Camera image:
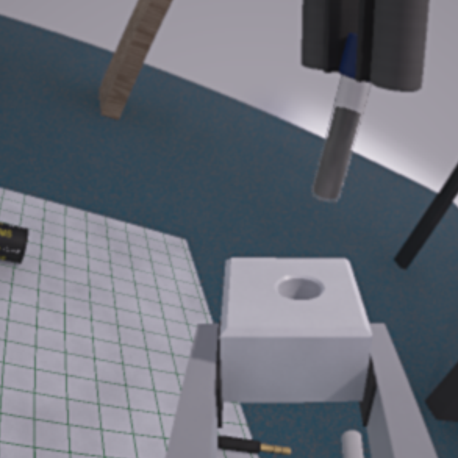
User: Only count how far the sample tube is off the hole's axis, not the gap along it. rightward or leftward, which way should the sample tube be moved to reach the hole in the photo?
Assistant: leftward

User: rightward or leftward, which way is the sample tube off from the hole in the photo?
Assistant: rightward

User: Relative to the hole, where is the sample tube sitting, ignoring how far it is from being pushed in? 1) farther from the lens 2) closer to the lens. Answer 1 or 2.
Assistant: 1

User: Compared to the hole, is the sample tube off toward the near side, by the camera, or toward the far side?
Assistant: Toward the far side, 21 mm.

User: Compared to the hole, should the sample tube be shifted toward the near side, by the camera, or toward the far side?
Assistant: Toward the near side, 21 mm.

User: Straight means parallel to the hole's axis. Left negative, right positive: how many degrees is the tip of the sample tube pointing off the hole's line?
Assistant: -11.5°

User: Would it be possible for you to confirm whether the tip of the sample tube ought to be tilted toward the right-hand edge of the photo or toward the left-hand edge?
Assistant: It ought to be tilted toward the right-hand edge.

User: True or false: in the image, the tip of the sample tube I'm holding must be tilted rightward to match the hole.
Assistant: True
